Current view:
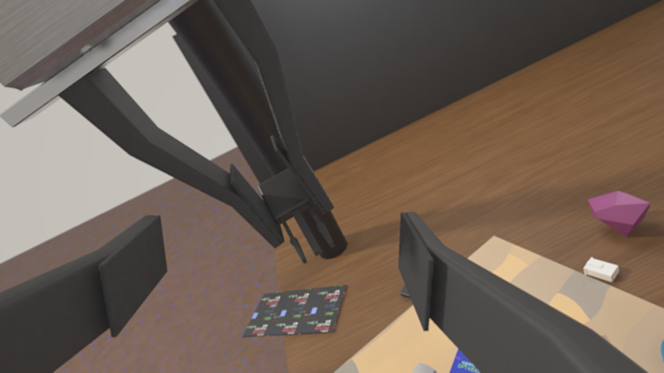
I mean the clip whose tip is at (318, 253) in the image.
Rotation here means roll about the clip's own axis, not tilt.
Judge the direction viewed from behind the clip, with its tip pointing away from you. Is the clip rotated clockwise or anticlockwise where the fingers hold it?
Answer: anticlockwise
